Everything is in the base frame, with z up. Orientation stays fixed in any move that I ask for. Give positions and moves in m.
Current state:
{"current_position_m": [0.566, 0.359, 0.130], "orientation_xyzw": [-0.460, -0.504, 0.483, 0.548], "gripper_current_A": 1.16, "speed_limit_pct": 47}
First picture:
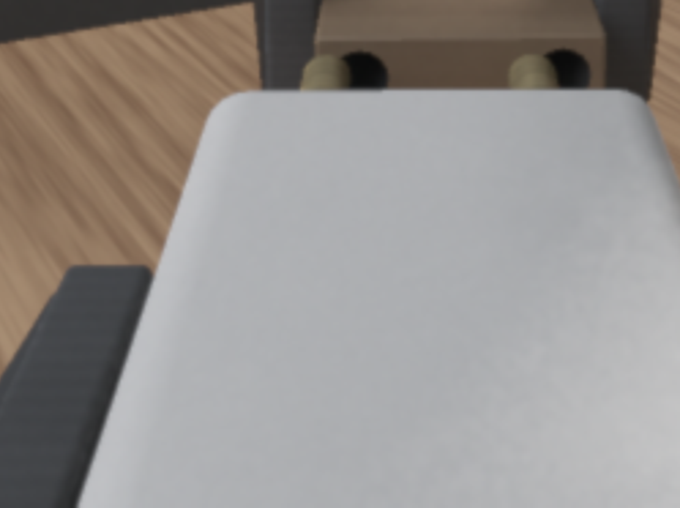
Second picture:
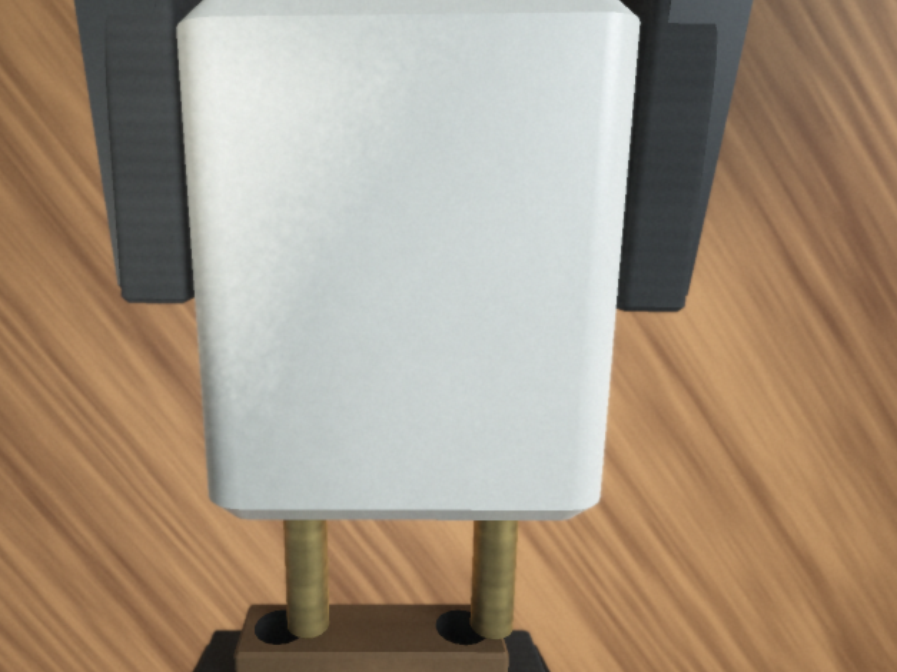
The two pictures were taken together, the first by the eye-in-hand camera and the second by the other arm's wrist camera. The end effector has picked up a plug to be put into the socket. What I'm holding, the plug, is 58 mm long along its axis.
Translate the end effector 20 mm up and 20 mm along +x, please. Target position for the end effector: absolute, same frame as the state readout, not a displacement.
[0.586, 0.359, 0.150]
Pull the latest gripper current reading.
1.16 A
